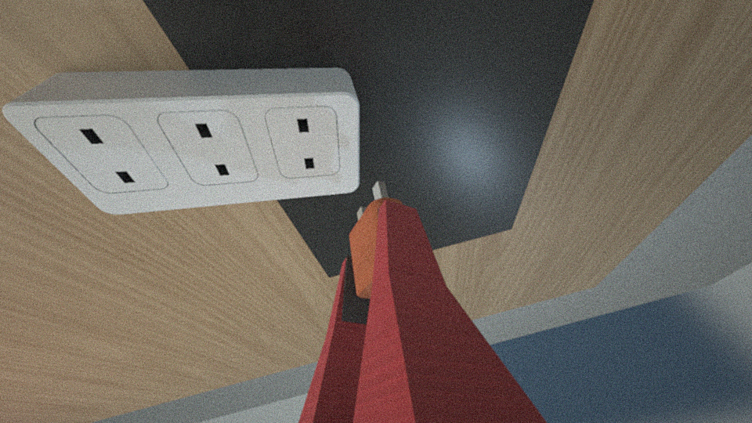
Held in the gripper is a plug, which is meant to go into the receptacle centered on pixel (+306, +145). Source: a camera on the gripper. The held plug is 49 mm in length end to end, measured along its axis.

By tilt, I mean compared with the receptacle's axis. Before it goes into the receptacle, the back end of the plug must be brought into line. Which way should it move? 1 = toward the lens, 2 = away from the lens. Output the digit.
1

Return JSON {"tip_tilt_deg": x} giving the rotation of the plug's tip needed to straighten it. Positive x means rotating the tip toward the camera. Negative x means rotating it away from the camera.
{"tip_tilt_deg": -7.1}

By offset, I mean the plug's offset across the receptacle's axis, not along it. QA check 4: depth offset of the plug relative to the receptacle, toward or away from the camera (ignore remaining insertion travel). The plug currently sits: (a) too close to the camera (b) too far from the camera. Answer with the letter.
b

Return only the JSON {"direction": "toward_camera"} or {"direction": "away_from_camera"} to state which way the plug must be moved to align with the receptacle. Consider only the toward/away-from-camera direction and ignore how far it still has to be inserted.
{"direction": "toward_camera"}

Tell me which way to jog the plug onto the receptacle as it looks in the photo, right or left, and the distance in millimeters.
Left, 28.5 millimeters

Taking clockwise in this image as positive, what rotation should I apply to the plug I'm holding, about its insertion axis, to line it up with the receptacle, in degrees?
-21.1°
